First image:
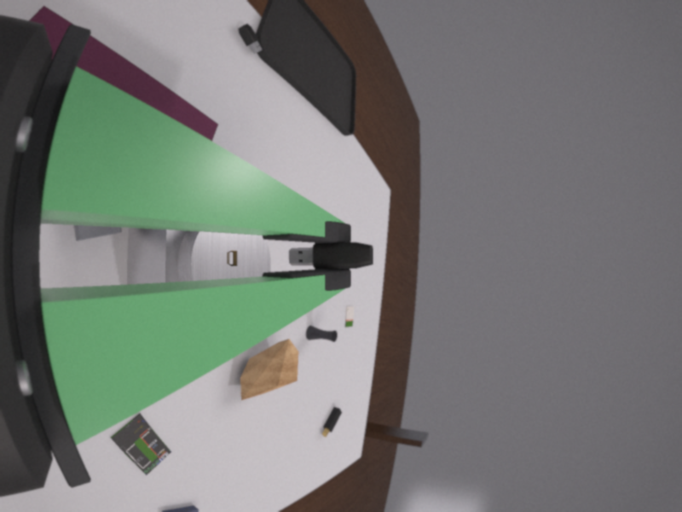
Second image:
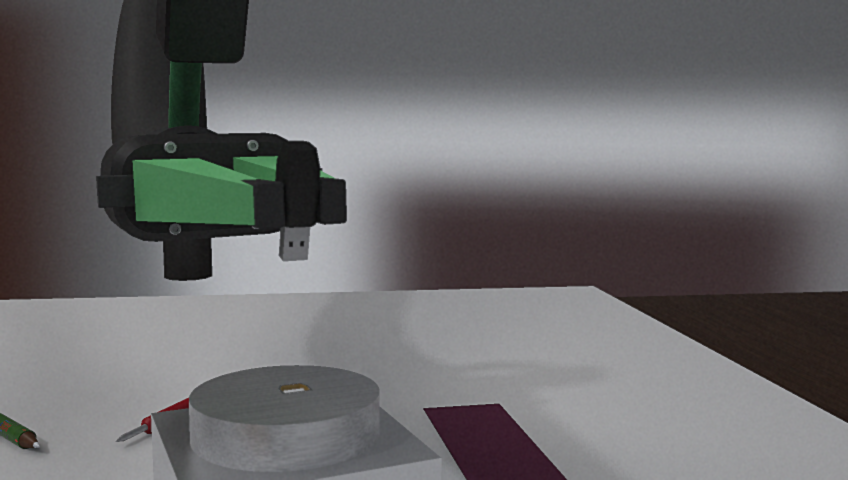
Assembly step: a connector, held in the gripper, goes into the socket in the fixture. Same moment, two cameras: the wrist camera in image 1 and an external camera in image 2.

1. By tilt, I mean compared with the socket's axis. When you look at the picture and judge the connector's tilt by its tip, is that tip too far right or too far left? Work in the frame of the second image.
The tip is too far left.
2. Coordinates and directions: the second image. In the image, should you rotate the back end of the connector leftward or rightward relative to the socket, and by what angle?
Leftward, 5°
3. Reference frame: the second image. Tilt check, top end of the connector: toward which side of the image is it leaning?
Right
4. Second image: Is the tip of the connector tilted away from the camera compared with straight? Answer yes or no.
yes
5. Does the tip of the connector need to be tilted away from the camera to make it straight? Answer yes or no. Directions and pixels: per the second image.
no
